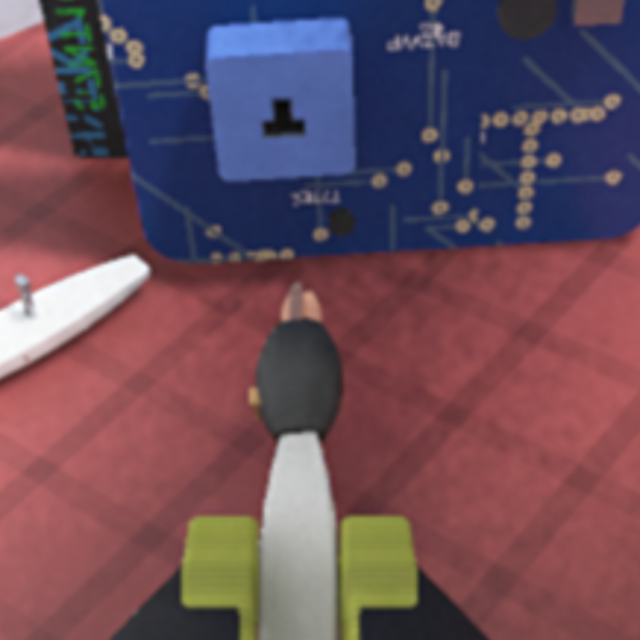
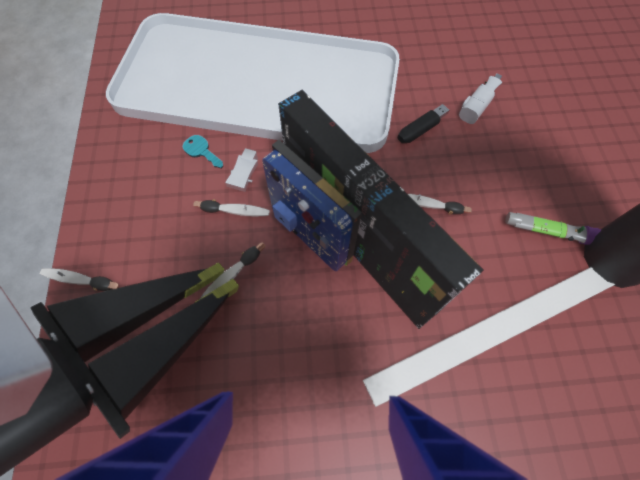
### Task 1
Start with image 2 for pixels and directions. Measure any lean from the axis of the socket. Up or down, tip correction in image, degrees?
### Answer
Down 3.0°

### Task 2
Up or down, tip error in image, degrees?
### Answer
Up 3.0°

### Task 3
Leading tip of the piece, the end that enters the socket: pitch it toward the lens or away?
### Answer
Away

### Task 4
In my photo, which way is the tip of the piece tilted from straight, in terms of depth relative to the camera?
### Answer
Toward the camera

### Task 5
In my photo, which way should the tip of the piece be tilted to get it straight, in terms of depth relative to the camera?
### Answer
Away from the camera

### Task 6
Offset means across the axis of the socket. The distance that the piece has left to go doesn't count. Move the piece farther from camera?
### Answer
No

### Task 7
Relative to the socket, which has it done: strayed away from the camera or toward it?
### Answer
away

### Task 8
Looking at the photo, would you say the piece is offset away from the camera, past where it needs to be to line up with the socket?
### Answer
Yes

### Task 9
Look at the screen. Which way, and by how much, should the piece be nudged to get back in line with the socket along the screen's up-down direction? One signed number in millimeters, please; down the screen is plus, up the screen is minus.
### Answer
-5.0 mm

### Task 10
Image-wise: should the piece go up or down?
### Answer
Up
